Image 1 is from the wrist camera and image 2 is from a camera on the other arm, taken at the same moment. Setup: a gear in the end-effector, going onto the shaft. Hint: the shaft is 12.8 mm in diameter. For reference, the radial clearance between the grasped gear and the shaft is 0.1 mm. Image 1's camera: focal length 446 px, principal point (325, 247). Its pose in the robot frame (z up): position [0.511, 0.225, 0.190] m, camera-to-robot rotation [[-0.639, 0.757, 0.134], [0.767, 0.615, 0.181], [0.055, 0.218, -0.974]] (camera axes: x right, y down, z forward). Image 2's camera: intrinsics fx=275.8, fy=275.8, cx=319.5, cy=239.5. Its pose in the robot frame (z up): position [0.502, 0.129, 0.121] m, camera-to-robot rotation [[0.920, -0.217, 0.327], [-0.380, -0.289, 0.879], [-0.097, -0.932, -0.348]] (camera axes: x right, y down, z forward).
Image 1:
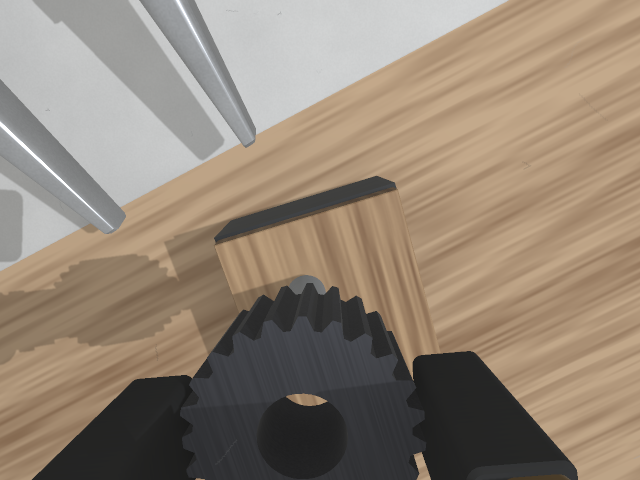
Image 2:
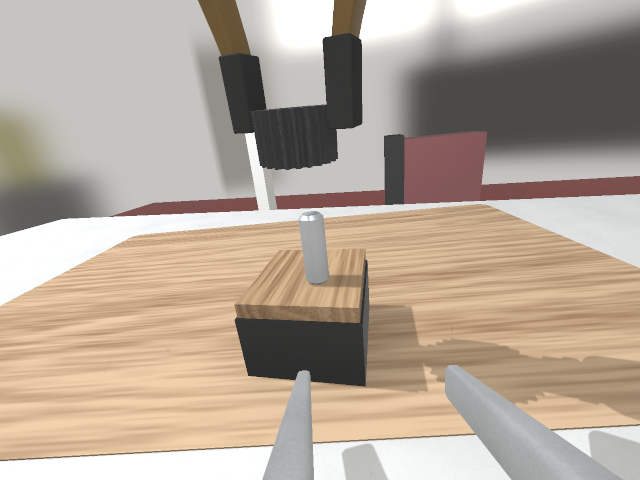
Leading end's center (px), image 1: (309, 373)
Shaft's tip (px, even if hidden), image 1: (308, 340)
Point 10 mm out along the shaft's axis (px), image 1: (309, 358)
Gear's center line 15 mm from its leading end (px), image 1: (305, 412)
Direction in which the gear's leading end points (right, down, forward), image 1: [0.01, -0.13, 0.99]
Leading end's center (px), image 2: (299, 160)
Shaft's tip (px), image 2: (310, 213)
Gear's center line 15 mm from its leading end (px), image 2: (295, 125)
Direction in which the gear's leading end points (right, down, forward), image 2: [0.08, 0.89, 0.45]
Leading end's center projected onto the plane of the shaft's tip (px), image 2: (305, 216)
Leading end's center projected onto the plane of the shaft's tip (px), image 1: (307, 321)

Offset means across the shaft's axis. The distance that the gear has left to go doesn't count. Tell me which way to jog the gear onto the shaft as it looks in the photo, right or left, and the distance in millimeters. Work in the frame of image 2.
Right, 2.5 millimeters

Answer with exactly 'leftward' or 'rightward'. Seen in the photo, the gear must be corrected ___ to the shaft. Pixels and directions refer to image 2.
rightward

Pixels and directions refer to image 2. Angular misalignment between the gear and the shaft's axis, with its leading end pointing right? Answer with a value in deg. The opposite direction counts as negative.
-1

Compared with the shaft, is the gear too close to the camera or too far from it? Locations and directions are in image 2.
Too close

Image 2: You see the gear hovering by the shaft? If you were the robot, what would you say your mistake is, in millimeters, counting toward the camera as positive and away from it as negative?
+4.3 mm

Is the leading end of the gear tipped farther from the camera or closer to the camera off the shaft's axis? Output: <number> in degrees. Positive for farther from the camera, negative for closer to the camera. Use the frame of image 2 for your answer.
+6
